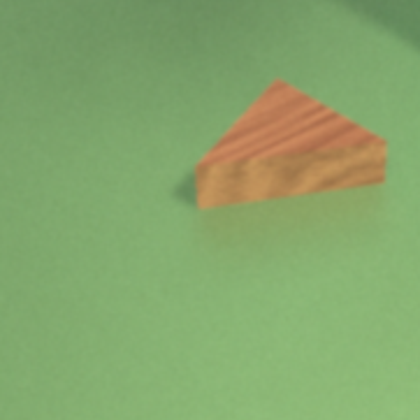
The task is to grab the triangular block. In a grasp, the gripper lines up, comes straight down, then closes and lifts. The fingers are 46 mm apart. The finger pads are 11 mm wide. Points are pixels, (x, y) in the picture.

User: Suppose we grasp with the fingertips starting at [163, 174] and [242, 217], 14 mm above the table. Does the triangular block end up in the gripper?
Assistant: No
